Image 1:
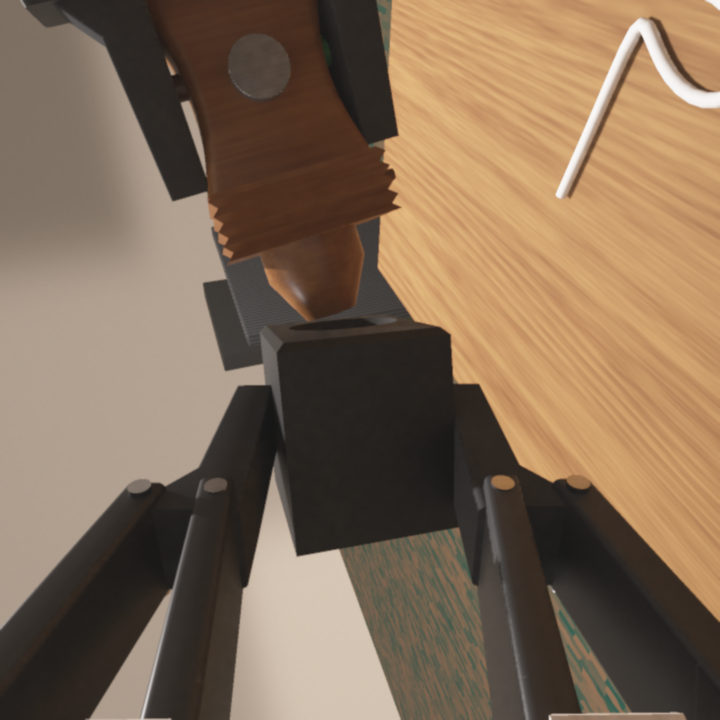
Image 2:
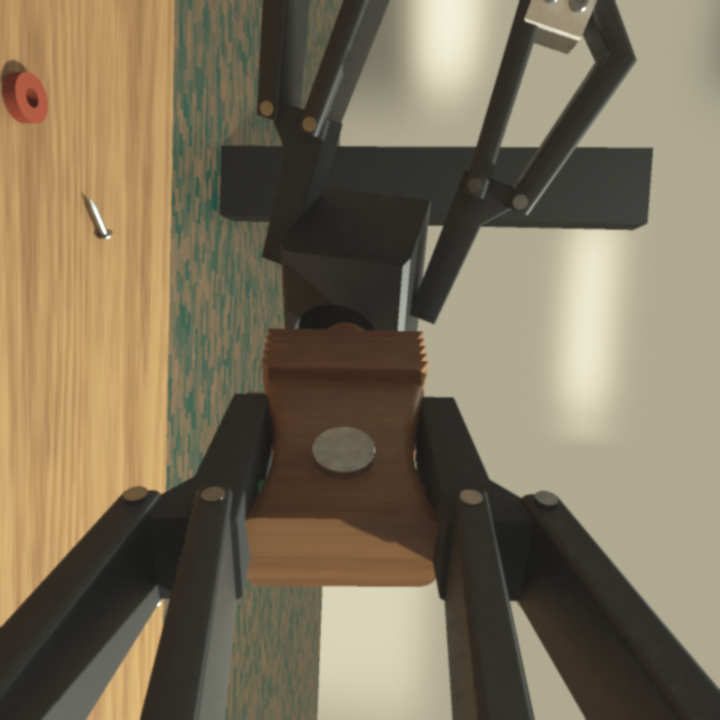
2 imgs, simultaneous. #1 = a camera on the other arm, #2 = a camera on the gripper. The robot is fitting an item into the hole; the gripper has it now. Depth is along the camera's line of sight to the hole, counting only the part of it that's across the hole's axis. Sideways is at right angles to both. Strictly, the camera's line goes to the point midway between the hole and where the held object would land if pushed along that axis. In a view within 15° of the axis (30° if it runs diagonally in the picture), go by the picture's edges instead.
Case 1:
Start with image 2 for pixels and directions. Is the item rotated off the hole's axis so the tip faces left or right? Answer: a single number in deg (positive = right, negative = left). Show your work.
Tip at [345, 340]
50 mm back along its center line: [343, 448]
If it were straight, that would be at [300, 444]
The difference has a component of 41.2 px right
At about 3.76 px/mm, that's 41.2 / 3.76 = 11.0 mm
Its back end leans asin(11.0 / 50) = 13° that way, so its tip points left
Final answer: -13
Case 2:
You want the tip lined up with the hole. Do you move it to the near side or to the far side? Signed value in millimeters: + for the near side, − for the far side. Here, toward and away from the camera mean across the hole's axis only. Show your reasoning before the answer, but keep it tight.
Image 2: tip at [345, 340], hole at [337, 343]
Image 1: tip at [331, 312], hole at [342, 323]
Let g be the gap along the axis, d the offset away from image 2's camera, and s the offset to the right in image 2
s ≈ 2.2 mm
In image 2 it looks -2.2 mm out along the axis: 0.61 g + 0.79 d - 0.01 s = -2.2
In image 1 it looks 3.3 mm out along the axis: 1.0 g + 0.09 d + 0.01 s = 3.3
Solving: g = 3.8 mm, d = -5.7 mm
Final answer: -5.7
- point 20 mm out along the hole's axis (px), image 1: [337, 253]
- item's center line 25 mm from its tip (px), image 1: [302, 224]
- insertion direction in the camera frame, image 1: [0.08, 0.99, 0.14]
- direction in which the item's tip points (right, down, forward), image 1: [0.30, 0.94, 0.18]
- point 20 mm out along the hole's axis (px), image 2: [321, 378]
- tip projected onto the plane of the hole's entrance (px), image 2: [348, 333]
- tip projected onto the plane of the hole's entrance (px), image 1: [332, 326]
